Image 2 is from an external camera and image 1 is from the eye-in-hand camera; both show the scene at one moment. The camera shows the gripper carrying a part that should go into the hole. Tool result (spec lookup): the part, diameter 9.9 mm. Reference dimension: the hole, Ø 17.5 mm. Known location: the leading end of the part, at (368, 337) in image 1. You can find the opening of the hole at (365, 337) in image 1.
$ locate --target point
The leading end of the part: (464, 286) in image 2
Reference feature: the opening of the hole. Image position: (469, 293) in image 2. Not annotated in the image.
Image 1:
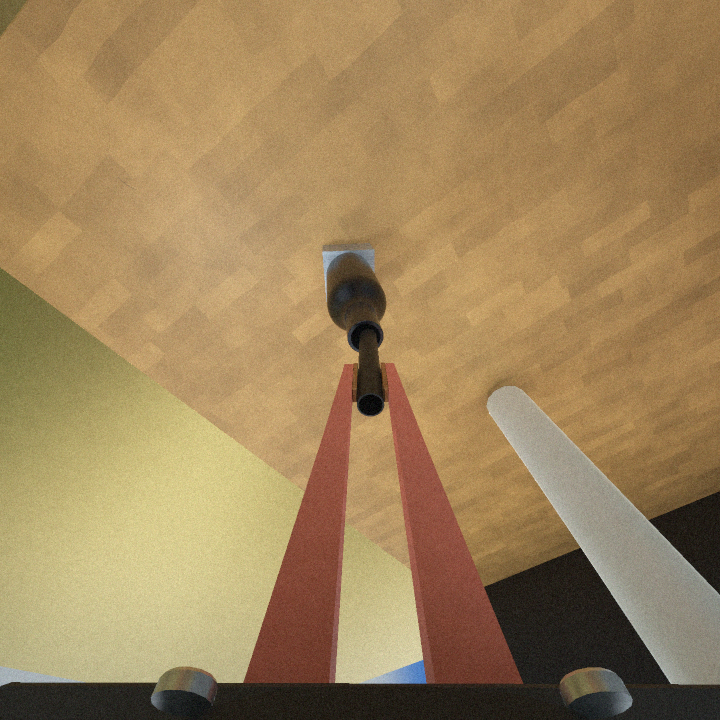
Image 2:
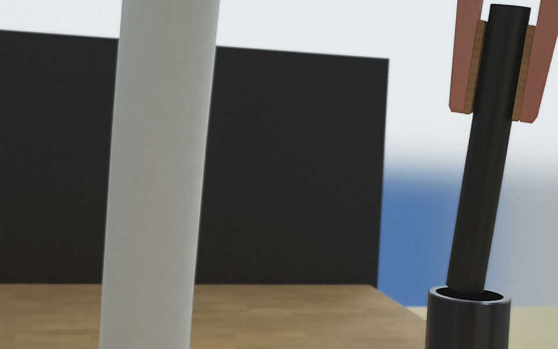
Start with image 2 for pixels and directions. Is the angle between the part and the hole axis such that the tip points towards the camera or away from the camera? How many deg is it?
Away, 7 degrees
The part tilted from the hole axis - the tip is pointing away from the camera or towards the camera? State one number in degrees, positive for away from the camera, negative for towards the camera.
+7
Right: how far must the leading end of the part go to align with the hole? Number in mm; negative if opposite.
+1.3
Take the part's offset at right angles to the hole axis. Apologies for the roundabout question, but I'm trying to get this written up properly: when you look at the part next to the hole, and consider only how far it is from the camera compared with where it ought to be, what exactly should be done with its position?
Move it farther from the camera
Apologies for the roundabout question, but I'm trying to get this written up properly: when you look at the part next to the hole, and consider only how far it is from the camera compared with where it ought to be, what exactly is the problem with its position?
It's too close to the camera
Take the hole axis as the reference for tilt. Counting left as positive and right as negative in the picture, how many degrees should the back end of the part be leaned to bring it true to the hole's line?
5°
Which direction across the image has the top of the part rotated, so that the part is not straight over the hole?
Right
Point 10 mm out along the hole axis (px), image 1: (367, 345)
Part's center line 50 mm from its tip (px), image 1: (369, 376)
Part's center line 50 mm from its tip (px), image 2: (495, 96)
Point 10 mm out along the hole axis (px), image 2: (471, 256)
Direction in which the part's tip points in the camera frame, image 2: [-0.11, 0.98, 0.19]
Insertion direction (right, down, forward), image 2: [-0.05, 1.00, 0.05]
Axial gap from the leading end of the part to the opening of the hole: 1.9 mm
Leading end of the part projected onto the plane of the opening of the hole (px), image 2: (464, 294)
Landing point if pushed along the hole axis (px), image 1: (367, 335)
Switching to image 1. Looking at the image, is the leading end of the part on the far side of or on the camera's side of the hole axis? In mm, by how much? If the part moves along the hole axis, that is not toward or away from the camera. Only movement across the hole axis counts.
Camera's side, 0.9 mm
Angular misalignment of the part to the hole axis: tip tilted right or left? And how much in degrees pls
Right, 5 degrees
